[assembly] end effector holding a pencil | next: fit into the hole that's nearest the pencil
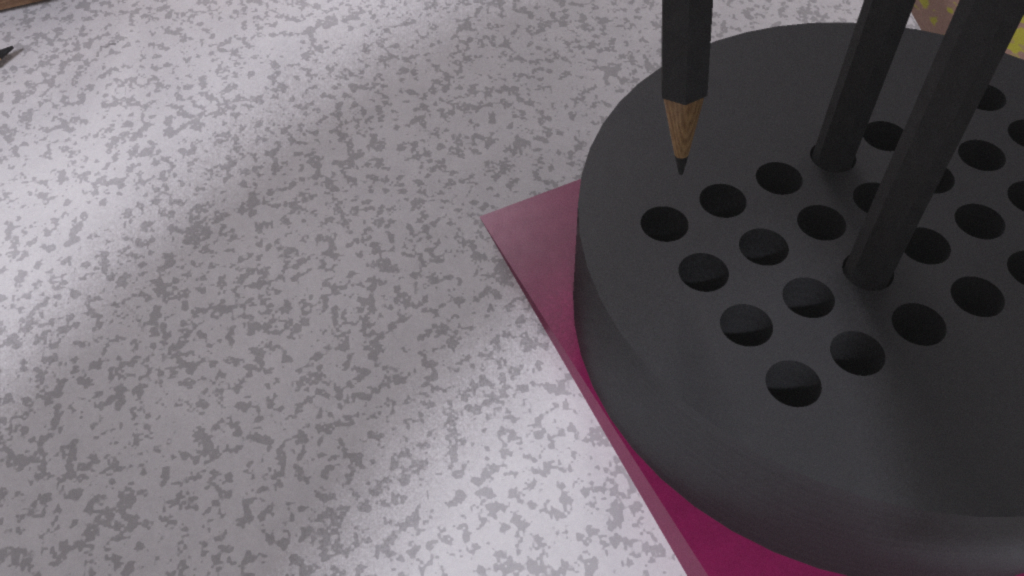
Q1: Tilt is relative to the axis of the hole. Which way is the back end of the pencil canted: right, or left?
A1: It's canted left.
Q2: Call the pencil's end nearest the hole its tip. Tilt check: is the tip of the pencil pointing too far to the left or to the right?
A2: right
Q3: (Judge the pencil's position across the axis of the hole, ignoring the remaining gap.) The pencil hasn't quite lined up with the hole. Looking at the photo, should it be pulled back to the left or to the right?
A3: It should be pulled back to the left.
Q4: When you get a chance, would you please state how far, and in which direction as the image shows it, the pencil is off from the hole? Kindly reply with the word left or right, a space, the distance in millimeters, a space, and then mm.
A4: right 1.2 mm
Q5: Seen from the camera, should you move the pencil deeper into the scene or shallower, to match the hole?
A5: Deeper
